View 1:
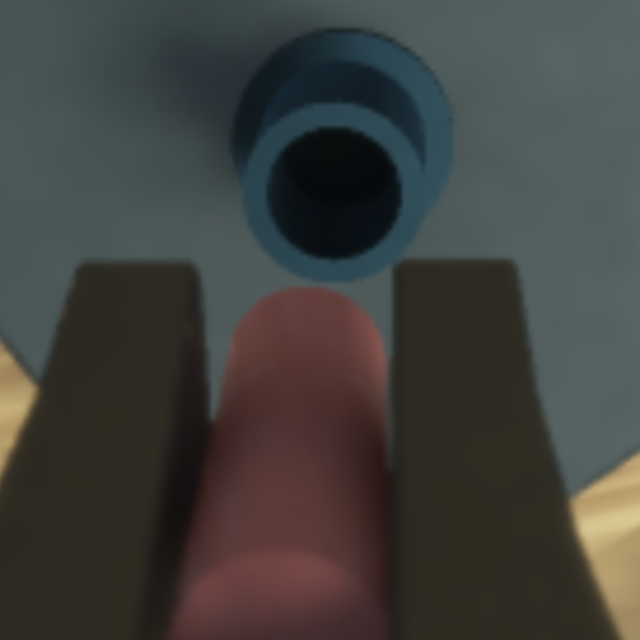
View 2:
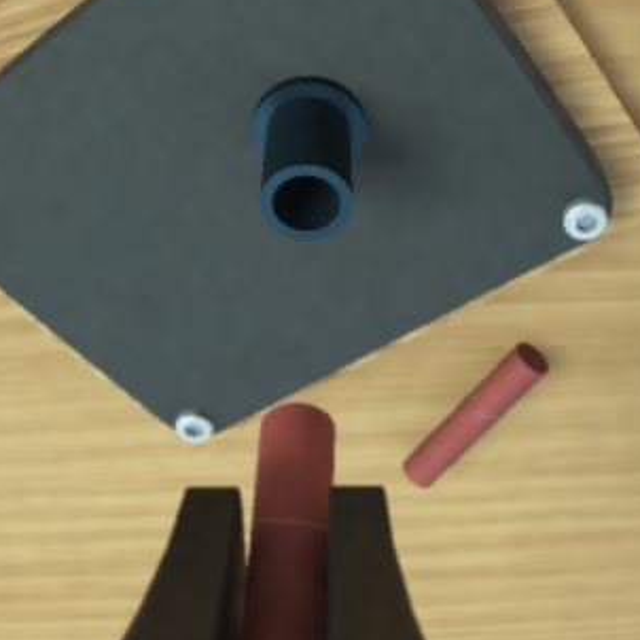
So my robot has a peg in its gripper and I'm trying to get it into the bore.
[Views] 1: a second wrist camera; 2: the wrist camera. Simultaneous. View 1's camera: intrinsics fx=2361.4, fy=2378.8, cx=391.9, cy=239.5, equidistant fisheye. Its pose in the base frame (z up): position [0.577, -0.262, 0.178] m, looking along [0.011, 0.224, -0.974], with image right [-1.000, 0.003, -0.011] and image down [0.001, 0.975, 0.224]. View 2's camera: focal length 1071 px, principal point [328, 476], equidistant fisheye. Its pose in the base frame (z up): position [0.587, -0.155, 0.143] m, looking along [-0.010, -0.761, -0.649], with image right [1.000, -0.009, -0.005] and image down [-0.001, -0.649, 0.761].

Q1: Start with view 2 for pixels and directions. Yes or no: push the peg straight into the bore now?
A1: Yes. It's lined up and straight, so push it straight in.
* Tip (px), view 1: [306, 363]
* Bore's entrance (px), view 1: [334, 193]
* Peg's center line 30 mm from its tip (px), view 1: [287, 585]
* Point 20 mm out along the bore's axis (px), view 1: [321, 269]
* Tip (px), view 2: [298, 428]
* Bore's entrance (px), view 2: [306, 203]
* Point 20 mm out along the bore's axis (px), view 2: [302, 308]
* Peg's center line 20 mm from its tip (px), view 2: [287, 601]
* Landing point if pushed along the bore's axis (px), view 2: [306, 203]
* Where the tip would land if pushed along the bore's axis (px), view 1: [334, 194]
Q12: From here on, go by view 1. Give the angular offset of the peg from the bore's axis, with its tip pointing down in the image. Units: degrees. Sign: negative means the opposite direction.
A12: 1
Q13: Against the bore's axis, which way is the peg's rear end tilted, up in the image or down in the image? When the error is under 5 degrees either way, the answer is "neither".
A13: neither
